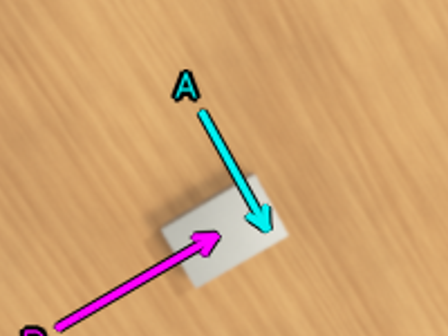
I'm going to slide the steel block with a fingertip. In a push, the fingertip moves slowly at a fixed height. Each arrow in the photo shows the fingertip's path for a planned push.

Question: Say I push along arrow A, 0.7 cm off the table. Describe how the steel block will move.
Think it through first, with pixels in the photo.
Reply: The push goes from (202, 113) to (266, 228).
In the photo, it goes mostly down.
The center of mass is at (223, 229).
The push's line passes right of the center of mass.
Pushing down, right of the center of mass, turns it clockwise.
Answer: It slides, and turns clockwise by about 50° (seen from above).
